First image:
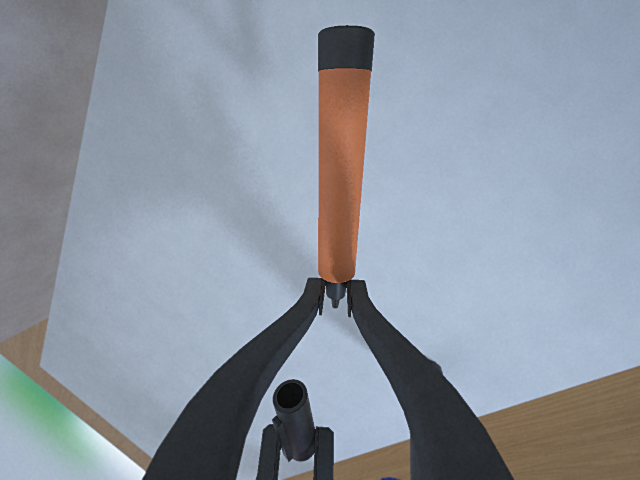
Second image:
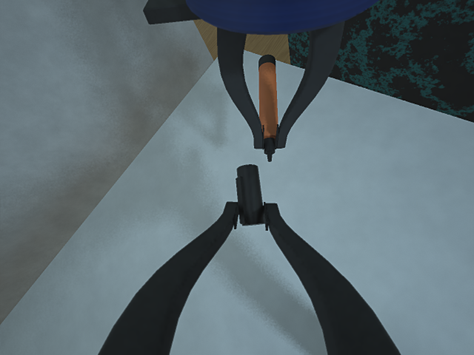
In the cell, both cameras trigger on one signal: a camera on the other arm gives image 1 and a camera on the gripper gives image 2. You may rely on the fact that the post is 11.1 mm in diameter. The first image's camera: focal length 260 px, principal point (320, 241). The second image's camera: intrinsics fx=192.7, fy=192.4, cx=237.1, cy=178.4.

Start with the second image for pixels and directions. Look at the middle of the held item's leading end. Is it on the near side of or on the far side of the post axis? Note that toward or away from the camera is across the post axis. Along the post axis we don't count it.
Near side

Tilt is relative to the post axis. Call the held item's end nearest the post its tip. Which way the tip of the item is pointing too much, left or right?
It points too much to the left.

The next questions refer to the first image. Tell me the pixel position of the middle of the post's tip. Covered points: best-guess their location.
(335, 306)

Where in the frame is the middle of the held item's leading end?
(289, 395)

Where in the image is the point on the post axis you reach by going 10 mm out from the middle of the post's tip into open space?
(334, 320)

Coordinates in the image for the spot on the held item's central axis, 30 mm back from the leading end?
(299, 432)

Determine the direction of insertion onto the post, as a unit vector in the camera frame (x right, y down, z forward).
[0.01, -0.89, -0.46]

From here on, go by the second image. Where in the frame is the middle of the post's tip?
(269, 161)

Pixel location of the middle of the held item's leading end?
(247, 168)

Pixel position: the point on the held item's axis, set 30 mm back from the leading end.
(252, 210)

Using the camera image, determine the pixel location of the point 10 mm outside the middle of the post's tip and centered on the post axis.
(270, 171)

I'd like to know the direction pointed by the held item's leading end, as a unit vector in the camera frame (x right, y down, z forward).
[-0.09, -0.96, 0.28]

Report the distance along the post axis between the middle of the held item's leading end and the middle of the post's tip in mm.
19 mm

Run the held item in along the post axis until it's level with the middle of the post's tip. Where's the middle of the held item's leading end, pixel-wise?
(247, 143)

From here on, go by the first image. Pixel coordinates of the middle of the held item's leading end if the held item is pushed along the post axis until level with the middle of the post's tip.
(287, 366)
